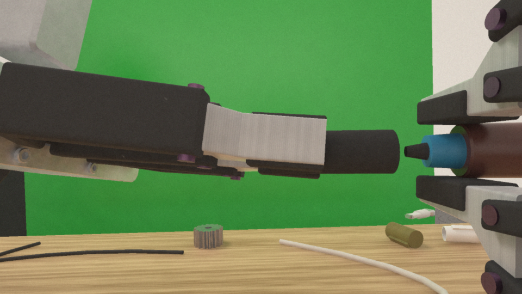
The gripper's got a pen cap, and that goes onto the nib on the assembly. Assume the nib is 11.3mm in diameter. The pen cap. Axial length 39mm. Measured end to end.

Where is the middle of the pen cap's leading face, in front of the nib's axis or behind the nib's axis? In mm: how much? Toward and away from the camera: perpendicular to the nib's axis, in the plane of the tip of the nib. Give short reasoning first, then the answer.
Leading end at (392, 151), nib at (405, 151)
Gap along the axis ≈ 3.9 mm
Pushed straight on, it lands at (405, 151)
Its miss has a component of 0.2 px away from the viewer
Scale that way ≈ 0.99 px/mm
Offset = 0.2 / 0.99 = 0.2 mm
=> 0.2 mm behind

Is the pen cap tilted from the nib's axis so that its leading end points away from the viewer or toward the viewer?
Away

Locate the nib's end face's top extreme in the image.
(405, 146)

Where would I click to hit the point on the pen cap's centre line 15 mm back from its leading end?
(345, 152)

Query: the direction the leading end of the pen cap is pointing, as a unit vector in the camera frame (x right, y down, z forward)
[1.00, -0.01, -0.09]

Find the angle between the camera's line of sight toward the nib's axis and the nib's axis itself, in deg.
73

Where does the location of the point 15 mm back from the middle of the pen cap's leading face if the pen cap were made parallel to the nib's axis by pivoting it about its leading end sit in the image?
(345, 152)
